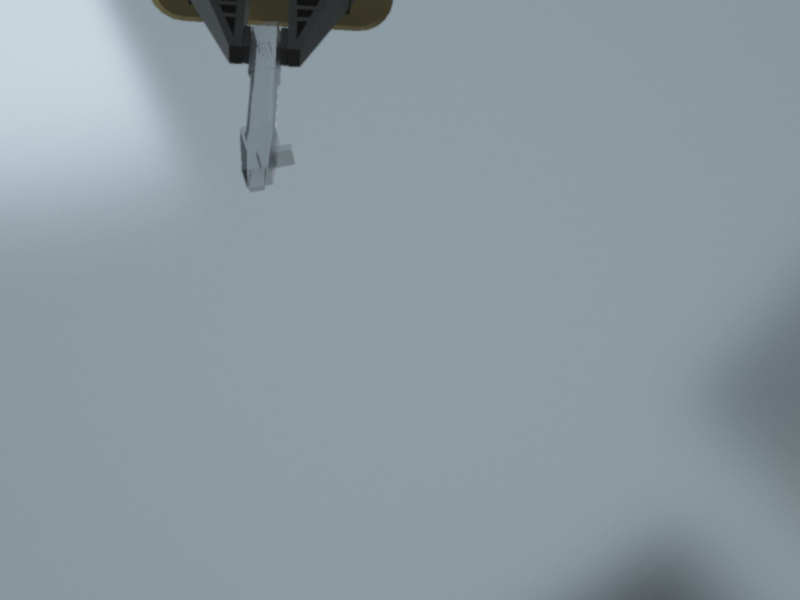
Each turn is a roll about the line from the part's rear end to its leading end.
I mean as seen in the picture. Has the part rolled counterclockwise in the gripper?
yes
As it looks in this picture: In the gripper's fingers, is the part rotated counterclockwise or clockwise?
counterclockwise
